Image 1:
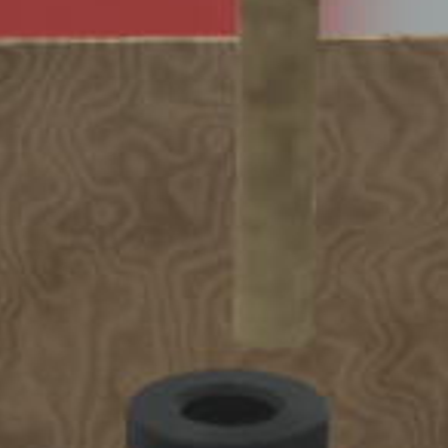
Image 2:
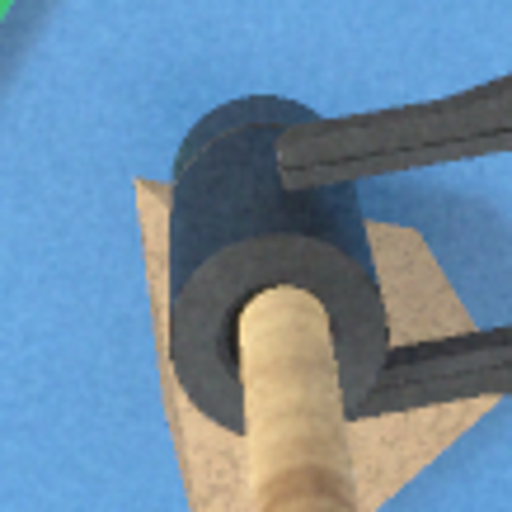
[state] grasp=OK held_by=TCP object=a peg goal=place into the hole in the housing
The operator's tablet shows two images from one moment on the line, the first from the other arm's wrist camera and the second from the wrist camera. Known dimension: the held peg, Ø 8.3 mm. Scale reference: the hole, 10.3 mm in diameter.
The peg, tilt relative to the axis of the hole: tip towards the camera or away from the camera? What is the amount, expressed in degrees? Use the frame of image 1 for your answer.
0.0 degrees
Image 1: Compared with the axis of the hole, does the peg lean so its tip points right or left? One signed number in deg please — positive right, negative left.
0.0
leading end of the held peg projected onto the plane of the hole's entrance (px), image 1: (271, 405)
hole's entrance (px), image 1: (228, 403)
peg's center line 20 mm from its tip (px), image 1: (276, 151)
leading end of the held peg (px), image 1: (272, 335)
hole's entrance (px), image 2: (279, 340)
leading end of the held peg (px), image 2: (284, 329)
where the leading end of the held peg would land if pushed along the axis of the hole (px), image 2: (280, 296)
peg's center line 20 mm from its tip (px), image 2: (295, 424)
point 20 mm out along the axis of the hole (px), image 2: (289, 432)
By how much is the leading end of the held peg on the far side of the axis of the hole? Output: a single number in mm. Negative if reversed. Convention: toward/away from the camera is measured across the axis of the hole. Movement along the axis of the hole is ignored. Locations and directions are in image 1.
-0.4
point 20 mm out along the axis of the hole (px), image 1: (230, 223)
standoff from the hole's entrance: 7.9 mm
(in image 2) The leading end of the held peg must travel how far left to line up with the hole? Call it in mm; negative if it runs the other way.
0.6
